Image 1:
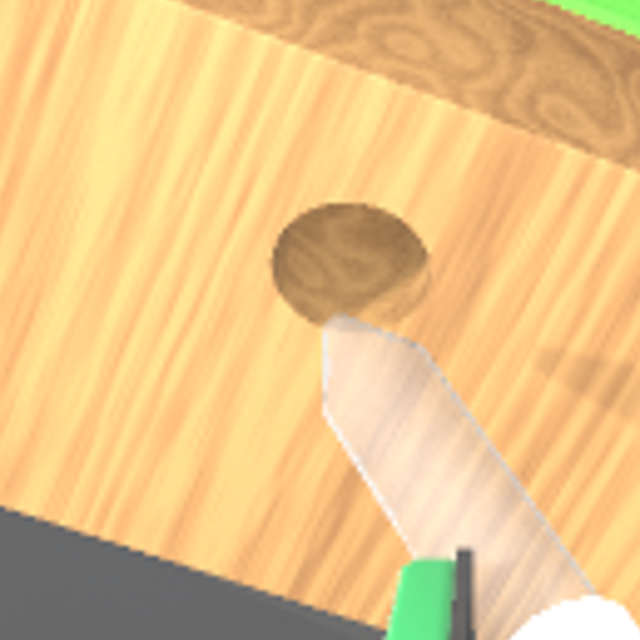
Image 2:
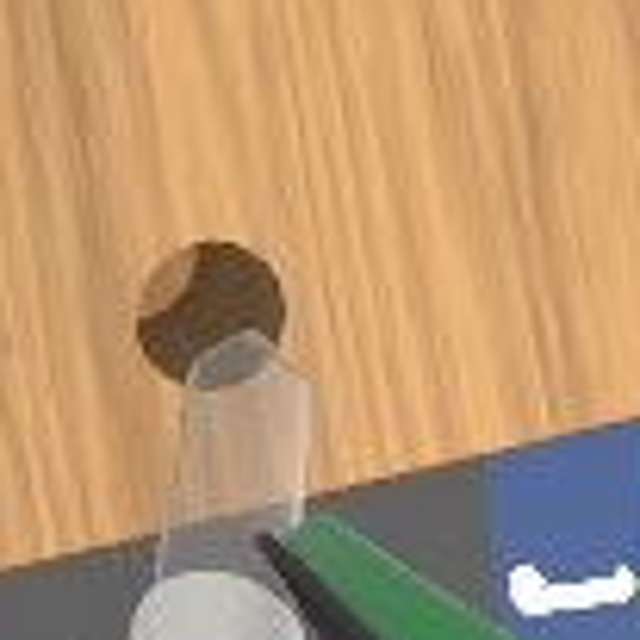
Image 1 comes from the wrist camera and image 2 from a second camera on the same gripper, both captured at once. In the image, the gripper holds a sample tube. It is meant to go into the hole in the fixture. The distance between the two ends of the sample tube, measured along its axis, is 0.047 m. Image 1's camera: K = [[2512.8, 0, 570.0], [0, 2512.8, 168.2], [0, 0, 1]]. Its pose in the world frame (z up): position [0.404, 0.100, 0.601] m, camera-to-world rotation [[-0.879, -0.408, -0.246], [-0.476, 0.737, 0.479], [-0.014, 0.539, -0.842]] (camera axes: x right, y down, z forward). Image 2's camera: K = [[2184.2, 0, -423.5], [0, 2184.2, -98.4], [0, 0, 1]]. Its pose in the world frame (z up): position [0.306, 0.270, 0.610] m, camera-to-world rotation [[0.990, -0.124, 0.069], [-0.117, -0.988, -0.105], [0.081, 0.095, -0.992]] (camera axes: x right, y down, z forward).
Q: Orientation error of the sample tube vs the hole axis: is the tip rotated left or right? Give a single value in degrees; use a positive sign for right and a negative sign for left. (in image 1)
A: -27
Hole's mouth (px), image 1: (351, 269)
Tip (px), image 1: (337, 326)
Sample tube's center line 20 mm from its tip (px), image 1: (442, 484)
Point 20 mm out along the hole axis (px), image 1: (327, 424)
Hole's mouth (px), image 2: (210, 315)
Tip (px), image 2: (252, 342)
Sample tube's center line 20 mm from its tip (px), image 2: (237, 479)
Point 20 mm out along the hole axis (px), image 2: (309, 391)
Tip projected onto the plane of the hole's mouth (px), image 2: (215, 314)
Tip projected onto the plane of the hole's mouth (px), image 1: (346, 267)
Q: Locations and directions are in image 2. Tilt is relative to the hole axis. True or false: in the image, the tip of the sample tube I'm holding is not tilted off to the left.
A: True
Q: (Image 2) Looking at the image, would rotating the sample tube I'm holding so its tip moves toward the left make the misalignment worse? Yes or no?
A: No
